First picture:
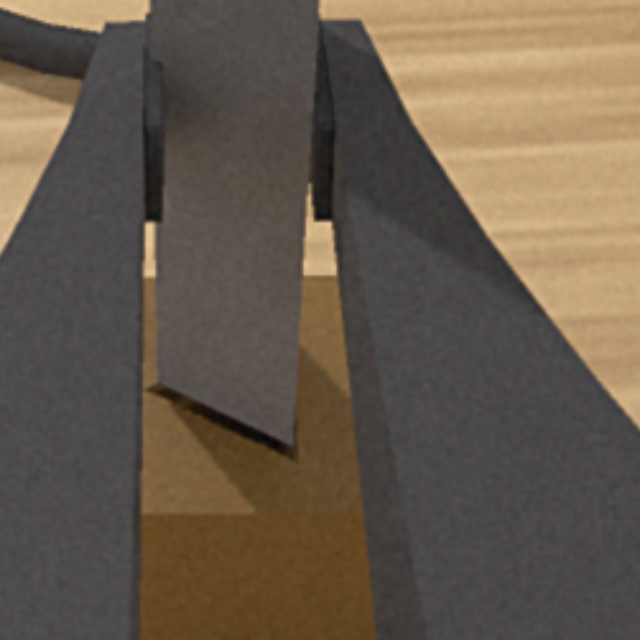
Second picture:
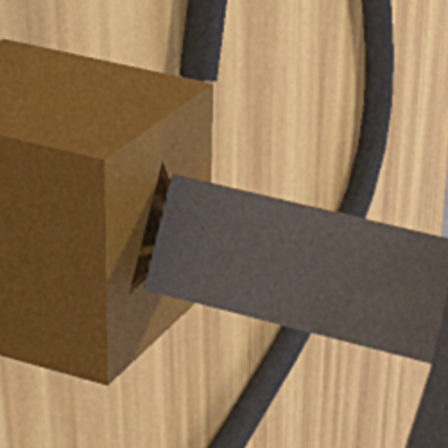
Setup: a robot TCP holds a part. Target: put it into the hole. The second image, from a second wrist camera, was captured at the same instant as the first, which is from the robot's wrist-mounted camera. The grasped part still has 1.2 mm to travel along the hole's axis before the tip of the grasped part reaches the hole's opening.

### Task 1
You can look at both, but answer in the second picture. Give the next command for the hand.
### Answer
It's lined up and straight, so push it straight in.
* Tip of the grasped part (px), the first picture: (245, 383)
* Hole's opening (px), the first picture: (244, 389)
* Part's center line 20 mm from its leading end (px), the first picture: (249, 248)
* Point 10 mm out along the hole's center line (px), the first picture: (246, 325)
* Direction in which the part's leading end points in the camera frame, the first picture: [0.03, 0.67, 0.74]
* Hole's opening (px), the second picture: (161, 231)
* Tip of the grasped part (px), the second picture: (170, 234)
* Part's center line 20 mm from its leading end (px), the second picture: (324, 272)
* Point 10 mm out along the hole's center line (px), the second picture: (237, 250)
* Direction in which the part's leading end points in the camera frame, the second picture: [-0.93, -0.23, 0.27]
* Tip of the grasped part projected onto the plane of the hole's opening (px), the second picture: (161, 232)
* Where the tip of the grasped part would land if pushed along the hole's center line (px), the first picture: (245, 390)
